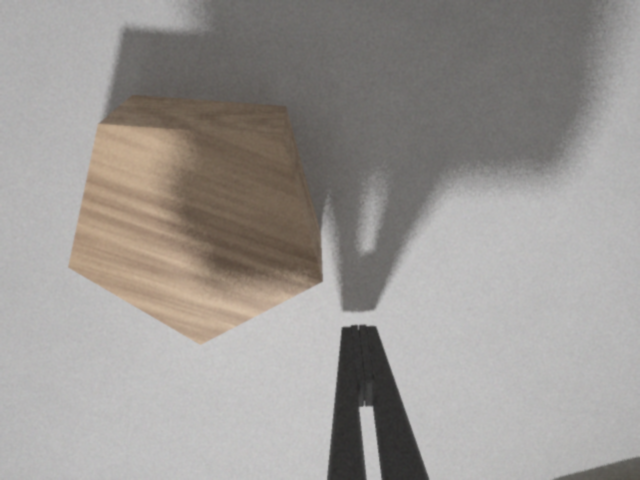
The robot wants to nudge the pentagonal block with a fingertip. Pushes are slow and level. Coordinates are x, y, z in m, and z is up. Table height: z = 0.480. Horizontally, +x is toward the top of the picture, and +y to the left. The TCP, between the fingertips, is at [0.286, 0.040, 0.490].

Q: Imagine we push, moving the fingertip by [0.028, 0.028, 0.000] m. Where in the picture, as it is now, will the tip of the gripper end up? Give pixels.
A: [252, 250]

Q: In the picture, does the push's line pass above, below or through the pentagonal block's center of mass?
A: Through it

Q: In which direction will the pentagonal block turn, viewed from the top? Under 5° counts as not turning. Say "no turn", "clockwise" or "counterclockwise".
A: no turn

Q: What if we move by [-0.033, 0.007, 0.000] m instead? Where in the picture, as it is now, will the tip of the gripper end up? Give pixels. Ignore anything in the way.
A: [330, 420]
